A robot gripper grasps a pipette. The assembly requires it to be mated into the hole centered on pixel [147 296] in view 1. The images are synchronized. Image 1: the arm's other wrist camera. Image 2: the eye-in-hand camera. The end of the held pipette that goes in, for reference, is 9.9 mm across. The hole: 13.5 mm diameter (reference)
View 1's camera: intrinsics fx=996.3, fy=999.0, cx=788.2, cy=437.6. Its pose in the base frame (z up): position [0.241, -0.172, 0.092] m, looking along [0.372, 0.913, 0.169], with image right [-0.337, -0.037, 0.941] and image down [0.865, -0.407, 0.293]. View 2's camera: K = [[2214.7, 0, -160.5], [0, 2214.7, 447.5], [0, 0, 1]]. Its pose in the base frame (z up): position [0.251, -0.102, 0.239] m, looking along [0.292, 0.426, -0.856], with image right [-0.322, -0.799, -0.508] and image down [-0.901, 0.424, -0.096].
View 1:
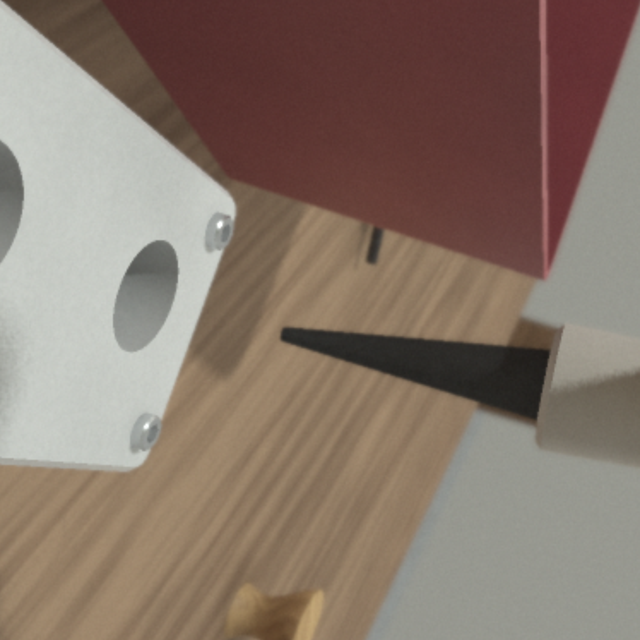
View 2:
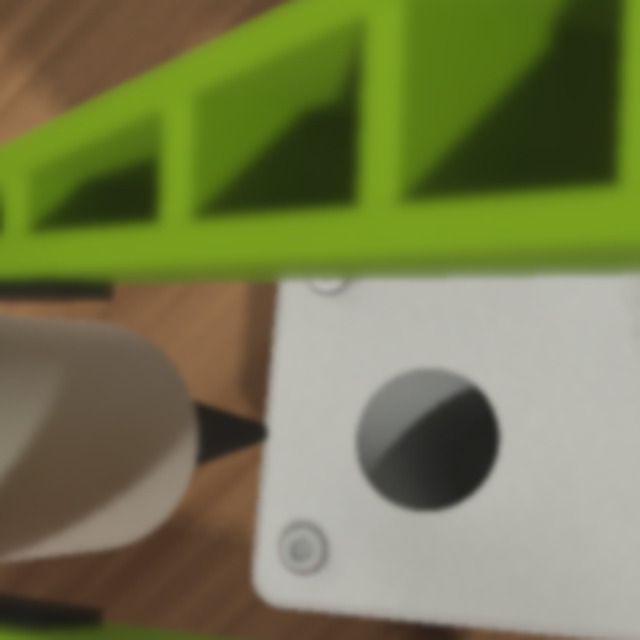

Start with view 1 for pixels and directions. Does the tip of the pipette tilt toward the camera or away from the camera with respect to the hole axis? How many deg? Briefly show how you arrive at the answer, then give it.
If it were straight, the pipette would be seen about 72° from end-on
It's seen about 74° from end-on
Its rear end leans 74 - 72 = 2° away from the camera, so its tip points toward the camera
Answer: toward, 2°
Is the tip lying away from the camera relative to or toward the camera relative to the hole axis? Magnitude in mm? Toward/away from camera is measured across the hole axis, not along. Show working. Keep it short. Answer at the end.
View 1: tip at (282, 334), hole at (147, 296)
View 2: tip at (258, 432), hole at (426, 439)
Let g be the gap along the axis, d the offset away from view 1's camera, and s the offset downward in view 1
s ≈ -0.4 mm
In view 1 it looks 15.1 mm out along the axis: 0.92 g + 0.4 d = 15.1
In view 2 it looks 14.0 mm out along the axis: 0.29 g + 0.9 d + 0.32 s = 14.0
Solving: g = 11.1 mm, d = 12.1 mm
Answer: away, 12.1 mm
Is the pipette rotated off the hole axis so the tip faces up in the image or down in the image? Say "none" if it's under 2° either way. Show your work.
Tip at (282, 334)
30 mm back along its center line: (519, 380)
If it were straight, that would be at (513, 403)
The difference has a component of 24.5 px up in the image
At about 7.47 px/mm, that's 24.5 / 7.47 = 3.3 mm
Its rear end leans asin(3.3 / 30) = 6° that way, so its tip points down in the image
Answer: down
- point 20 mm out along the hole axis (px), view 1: (324, 350)
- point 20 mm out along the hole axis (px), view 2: (359, 416)
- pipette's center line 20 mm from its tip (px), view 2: (168, 434)
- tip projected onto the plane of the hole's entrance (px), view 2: (299, 444)
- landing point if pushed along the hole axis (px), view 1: (191, 306)
